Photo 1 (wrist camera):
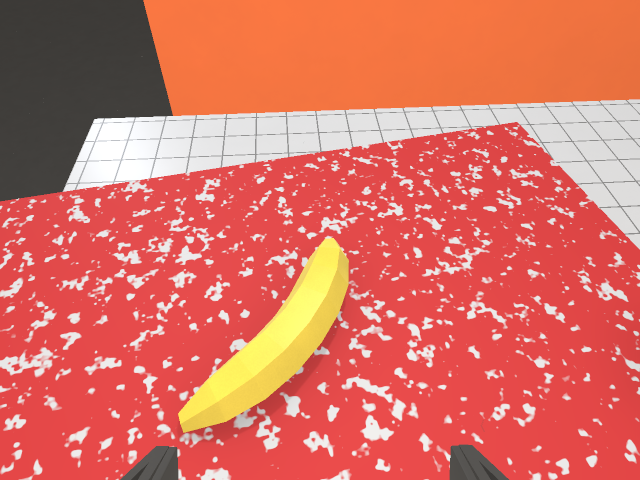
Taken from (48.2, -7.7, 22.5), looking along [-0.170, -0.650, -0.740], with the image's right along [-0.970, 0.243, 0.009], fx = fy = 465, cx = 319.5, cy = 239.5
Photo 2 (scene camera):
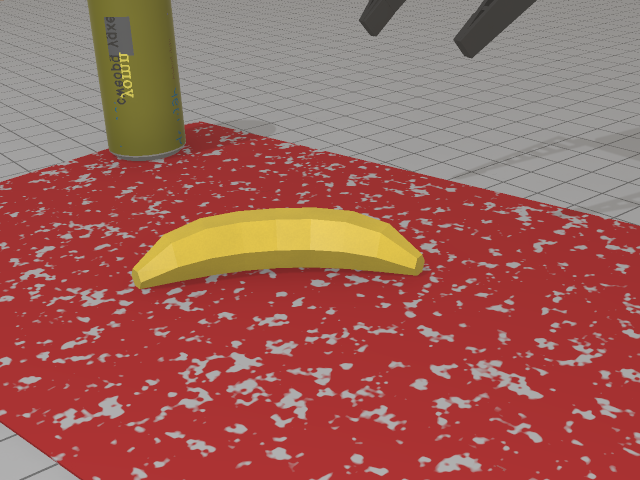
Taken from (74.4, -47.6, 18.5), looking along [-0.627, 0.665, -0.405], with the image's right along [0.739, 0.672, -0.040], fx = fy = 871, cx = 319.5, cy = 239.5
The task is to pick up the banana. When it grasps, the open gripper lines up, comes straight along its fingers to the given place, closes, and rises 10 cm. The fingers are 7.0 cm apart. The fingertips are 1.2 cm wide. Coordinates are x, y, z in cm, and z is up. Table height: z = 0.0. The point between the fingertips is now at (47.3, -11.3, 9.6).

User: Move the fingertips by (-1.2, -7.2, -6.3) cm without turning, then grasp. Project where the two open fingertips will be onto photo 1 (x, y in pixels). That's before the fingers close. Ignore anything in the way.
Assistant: (226, 342) and (377, 341)

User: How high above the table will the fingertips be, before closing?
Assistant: 3.3 cm

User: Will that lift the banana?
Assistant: No

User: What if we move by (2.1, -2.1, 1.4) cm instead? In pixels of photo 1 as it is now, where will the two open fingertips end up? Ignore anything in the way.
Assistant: (81, 385) and (352, 384)

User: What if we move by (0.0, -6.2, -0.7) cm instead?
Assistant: (175, 293) and (371, 293)

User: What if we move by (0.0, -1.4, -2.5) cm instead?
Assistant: (193, 446) and (413, 445)

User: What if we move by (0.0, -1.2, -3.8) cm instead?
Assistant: (202, 466) and (411, 465)

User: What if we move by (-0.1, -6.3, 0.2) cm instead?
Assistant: (171, 274) and (376, 273)

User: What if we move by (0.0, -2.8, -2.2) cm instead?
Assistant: (188, 400) and (399, 399)

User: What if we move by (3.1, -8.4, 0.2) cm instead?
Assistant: (78, 246) and (273, 246)
